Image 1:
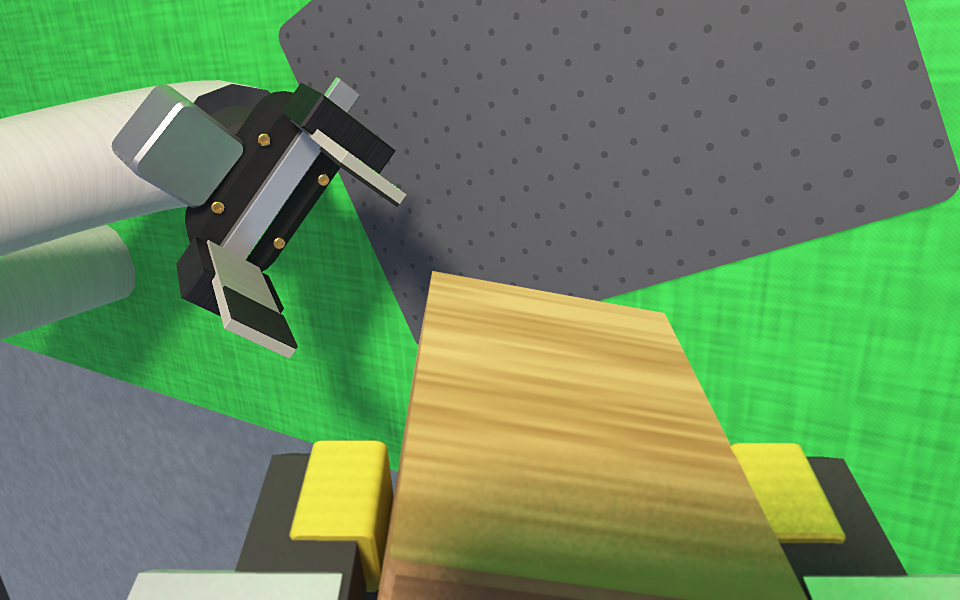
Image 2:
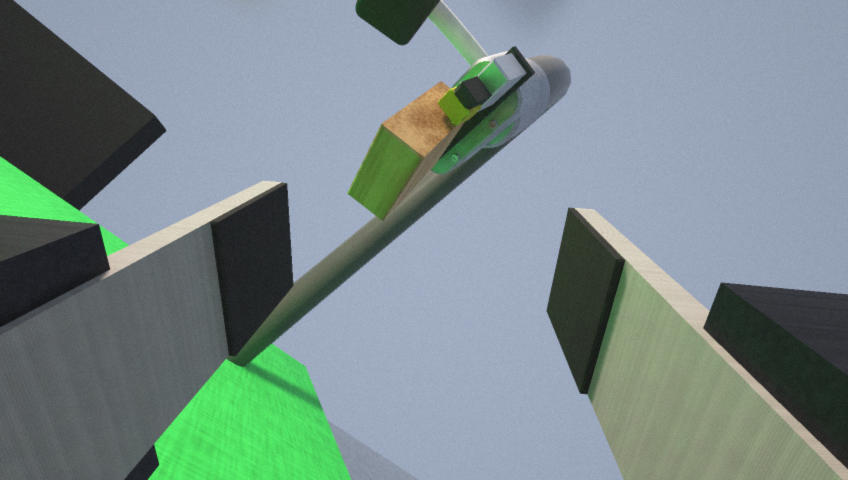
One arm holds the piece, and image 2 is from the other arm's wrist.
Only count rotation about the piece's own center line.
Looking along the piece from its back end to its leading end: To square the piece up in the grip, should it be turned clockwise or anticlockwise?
anticlockwise

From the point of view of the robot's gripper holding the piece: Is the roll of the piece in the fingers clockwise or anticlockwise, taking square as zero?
clockwise
